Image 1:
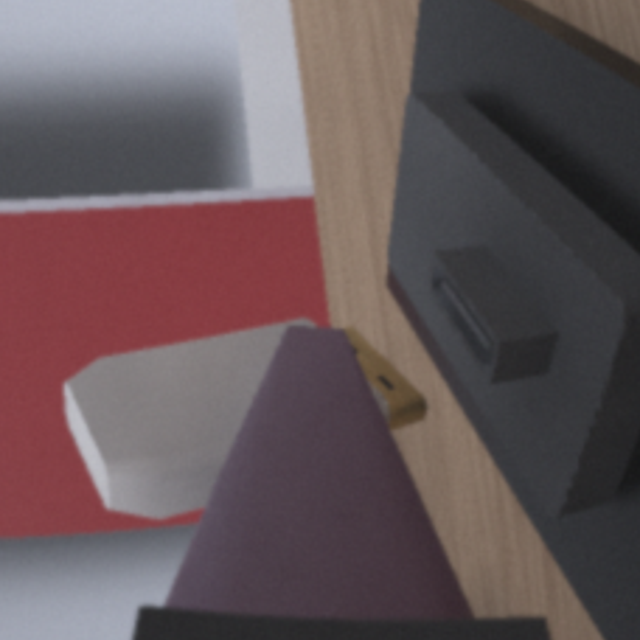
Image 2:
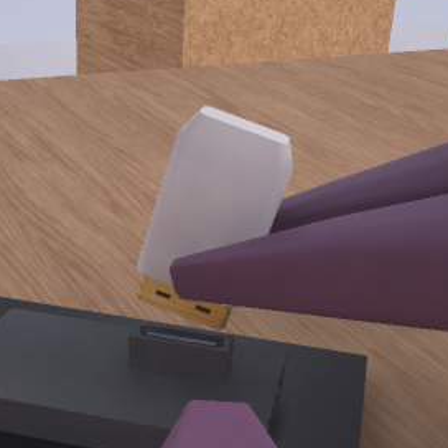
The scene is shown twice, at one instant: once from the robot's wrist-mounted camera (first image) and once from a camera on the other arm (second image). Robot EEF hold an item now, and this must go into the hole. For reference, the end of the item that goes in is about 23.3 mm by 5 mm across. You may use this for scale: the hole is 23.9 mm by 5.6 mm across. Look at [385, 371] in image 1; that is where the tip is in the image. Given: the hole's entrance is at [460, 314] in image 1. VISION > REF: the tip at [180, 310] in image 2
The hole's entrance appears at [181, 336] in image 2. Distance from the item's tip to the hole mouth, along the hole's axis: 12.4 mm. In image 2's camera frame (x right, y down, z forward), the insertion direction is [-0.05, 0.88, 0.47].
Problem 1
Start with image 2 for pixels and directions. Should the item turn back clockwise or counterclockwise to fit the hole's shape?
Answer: clockwise
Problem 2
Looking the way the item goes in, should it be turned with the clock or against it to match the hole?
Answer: With it
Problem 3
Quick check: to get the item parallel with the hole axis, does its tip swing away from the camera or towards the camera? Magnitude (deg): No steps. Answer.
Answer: 0.2 degrees away
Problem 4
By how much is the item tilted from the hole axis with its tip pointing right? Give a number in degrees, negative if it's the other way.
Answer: -14.6
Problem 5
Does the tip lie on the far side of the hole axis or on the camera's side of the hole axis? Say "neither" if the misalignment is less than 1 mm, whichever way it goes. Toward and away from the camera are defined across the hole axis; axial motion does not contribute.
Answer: Camera's side
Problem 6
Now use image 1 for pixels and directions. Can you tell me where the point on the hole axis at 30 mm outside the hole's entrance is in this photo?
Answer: [278, 335]
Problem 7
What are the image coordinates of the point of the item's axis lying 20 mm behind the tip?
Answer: [273, 401]
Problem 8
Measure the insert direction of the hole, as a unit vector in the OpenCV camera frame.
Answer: [0.96, -0.04, 0.26]
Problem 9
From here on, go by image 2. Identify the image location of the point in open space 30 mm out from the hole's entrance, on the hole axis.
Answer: [186, 231]
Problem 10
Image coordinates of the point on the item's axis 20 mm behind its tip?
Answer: [205, 239]
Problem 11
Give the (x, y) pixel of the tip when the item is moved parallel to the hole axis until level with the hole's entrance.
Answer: [178, 353]
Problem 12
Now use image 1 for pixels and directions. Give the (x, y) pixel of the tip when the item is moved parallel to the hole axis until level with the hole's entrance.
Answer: [455, 361]
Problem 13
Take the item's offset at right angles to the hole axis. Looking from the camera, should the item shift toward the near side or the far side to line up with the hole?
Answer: Near side
